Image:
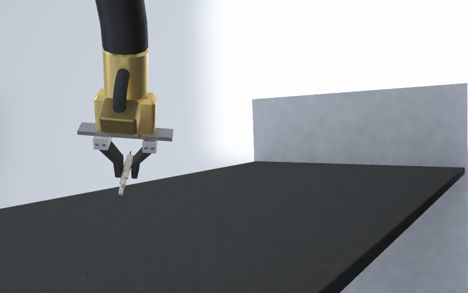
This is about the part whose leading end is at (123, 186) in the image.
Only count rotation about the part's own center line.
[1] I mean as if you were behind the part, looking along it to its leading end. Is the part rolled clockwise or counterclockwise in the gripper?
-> Counterclockwise

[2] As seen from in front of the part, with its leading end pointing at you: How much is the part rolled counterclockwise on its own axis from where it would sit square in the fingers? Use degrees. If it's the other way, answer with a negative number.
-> -16

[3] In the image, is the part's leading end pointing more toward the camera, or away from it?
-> Toward

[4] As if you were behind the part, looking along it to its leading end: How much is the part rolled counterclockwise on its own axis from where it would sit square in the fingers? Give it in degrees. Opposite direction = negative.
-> 16

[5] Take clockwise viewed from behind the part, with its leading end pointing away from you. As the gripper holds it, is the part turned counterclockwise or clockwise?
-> Counterclockwise
